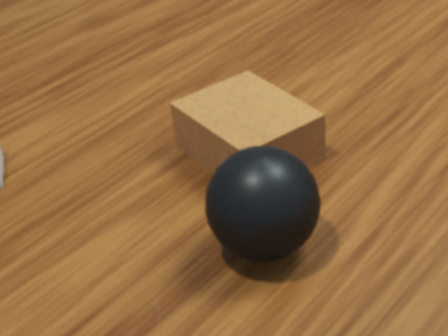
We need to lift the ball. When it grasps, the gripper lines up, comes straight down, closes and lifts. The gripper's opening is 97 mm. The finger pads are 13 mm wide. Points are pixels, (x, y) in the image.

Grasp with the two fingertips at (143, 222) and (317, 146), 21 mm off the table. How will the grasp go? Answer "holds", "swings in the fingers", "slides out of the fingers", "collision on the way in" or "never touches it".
slides out of the fingers
